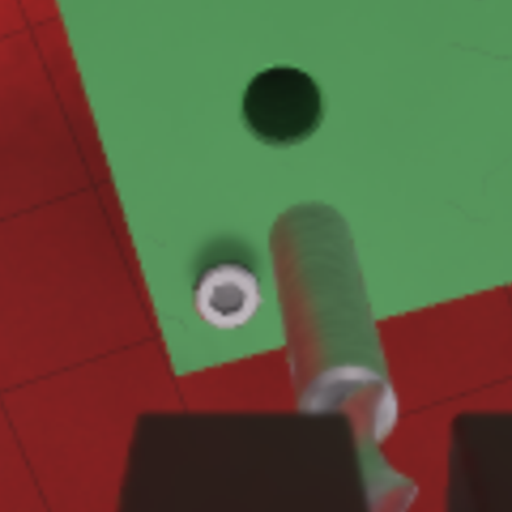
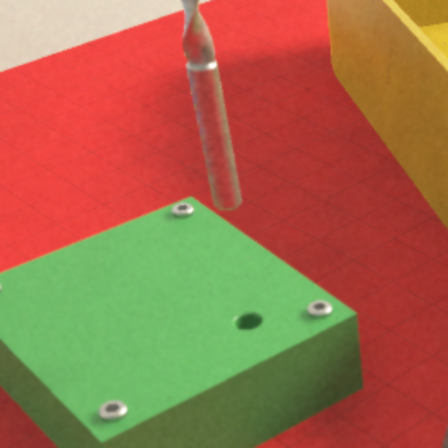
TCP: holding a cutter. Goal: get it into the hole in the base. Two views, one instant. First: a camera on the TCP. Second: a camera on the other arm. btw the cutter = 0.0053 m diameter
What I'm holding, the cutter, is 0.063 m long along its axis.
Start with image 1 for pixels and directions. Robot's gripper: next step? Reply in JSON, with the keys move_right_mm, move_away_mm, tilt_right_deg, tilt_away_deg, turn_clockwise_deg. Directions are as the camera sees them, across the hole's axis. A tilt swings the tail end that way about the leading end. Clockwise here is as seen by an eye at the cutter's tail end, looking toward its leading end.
{"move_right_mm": 0.0, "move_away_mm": 0.0, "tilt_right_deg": 0, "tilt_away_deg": 1, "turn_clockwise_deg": 0}
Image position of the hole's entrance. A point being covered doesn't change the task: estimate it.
[282, 104]
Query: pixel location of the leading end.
[309, 238]
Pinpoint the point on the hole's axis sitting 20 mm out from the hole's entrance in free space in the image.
[301, 198]
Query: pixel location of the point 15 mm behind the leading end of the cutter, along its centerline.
[328, 324]
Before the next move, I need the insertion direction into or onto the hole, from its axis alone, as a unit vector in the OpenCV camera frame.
[0.00, -0.41, 0.91]
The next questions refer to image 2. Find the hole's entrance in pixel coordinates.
[247, 320]
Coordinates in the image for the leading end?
[228, 204]
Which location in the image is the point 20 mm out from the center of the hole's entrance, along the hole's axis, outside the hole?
[233, 238]
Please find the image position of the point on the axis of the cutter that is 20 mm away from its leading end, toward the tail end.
[209, 106]
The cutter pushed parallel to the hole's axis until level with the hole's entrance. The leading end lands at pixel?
[247, 320]
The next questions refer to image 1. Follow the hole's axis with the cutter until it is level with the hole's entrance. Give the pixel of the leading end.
[282, 104]
